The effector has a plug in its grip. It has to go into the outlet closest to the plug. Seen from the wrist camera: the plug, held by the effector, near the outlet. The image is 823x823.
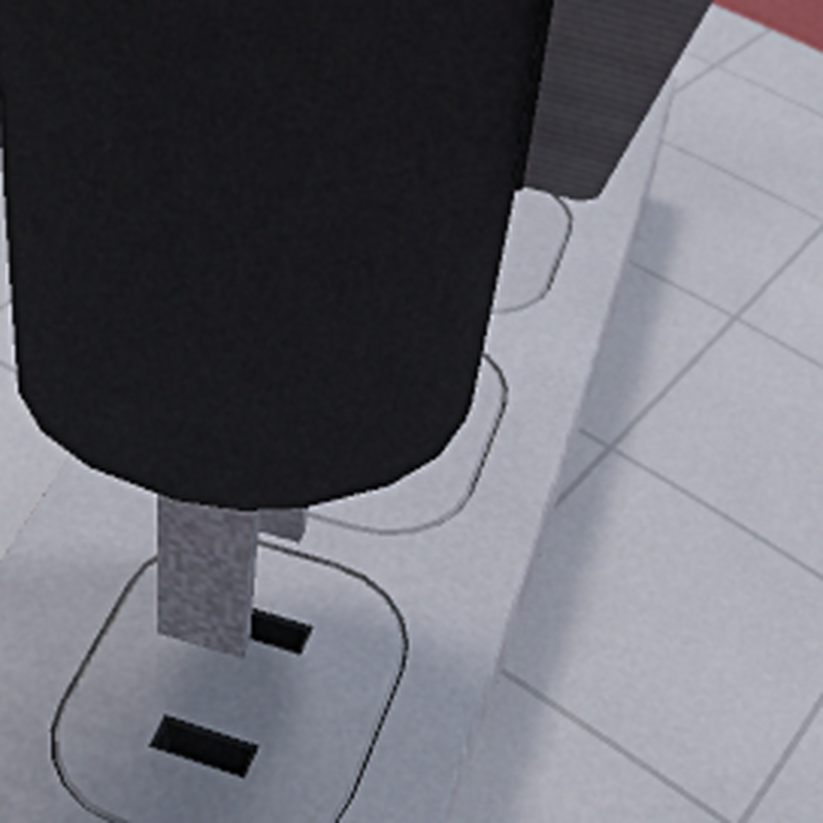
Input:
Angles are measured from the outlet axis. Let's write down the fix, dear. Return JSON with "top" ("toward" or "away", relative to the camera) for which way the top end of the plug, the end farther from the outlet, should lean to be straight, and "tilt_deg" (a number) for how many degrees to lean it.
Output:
{"top": "toward", "tilt_deg": 6}

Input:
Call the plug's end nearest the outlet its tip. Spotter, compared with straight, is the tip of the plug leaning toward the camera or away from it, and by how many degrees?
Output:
Toward the camera, 6°

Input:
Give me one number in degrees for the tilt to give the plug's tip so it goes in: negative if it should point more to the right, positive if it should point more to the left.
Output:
-2°

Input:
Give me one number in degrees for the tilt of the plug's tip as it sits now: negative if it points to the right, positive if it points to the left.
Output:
+2°

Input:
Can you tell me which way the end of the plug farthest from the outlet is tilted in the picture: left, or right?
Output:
Right
